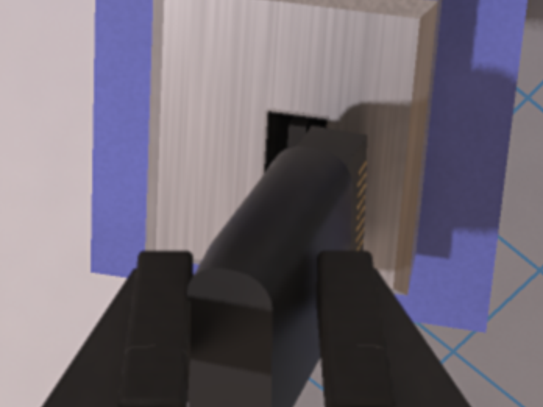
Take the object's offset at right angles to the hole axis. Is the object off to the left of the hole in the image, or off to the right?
It's off to the right.
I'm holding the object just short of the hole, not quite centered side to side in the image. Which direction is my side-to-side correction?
Leftward.
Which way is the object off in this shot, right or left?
It's off to the right.
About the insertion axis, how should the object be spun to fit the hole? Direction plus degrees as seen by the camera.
CW 3°
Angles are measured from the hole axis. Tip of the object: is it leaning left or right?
Right.
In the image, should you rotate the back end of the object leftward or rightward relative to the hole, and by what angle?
Rightward, 8°
